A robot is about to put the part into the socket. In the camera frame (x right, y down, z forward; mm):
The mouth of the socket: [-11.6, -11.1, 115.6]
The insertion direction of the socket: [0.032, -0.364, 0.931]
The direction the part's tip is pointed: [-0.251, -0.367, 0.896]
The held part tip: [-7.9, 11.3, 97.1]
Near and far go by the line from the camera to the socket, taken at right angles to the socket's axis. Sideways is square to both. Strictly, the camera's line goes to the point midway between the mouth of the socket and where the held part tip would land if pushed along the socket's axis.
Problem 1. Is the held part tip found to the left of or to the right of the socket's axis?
Right

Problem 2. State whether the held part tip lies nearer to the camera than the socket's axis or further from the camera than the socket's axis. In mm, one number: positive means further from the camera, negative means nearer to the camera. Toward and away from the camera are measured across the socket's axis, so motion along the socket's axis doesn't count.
12.0

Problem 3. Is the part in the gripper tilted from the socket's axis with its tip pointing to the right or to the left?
Left
